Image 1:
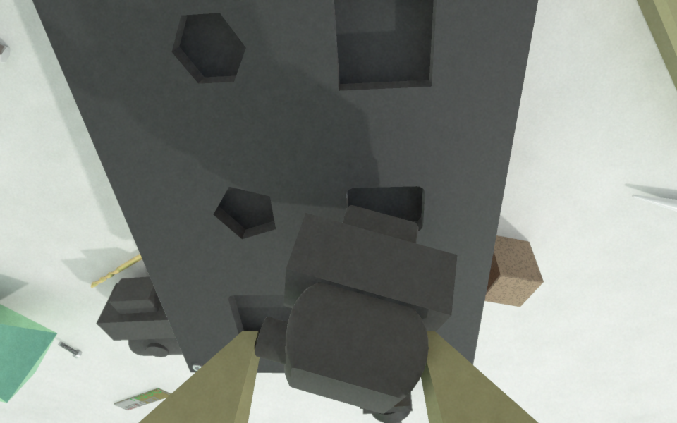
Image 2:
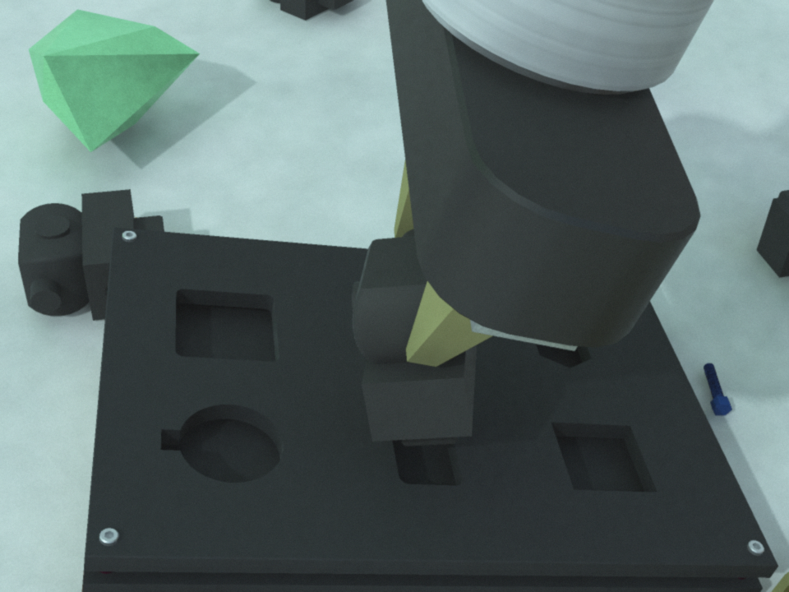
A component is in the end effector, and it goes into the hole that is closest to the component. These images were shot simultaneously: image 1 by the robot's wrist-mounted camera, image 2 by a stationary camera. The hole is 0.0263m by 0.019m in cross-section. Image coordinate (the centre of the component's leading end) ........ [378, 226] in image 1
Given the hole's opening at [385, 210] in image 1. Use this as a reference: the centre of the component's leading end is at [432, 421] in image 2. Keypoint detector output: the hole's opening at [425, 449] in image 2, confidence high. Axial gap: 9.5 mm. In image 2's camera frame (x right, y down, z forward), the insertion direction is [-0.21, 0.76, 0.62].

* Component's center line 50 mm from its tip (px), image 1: [343, 381]
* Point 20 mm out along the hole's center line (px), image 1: [387, 247]
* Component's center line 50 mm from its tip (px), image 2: [409, 269]
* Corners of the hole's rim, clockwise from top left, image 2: [387, 415], [448, 417], [464, 485], [400, 483]
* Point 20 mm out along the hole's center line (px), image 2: [441, 401]
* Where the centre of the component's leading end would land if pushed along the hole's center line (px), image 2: [424, 443]
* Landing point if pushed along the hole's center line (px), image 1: [378, 209]

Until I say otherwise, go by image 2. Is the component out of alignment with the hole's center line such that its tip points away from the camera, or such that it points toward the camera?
Toward

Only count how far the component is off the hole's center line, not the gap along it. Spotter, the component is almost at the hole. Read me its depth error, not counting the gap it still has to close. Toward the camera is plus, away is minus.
-2 mm

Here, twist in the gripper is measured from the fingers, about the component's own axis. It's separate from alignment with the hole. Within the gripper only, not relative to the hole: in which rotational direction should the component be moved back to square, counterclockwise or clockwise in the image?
Counterclockwise

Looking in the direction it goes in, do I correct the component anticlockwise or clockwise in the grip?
anticlockwise

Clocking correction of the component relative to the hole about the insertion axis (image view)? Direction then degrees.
CCW 14 deg

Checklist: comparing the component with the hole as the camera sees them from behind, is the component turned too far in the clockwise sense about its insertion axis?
Yes

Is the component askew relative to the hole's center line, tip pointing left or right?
Right

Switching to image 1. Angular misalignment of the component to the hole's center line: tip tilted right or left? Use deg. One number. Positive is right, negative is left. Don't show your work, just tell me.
+13
